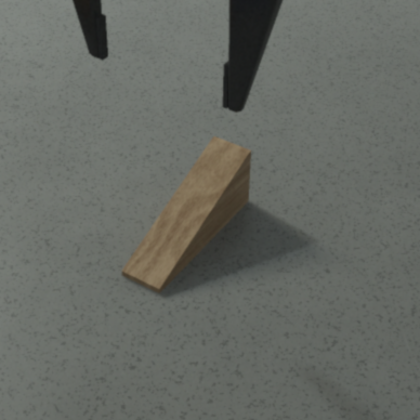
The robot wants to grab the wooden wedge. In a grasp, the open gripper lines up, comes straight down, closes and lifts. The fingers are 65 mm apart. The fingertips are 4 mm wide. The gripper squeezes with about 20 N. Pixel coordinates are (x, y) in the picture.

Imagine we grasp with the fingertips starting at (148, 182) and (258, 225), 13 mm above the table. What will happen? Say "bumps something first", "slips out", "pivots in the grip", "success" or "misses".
success
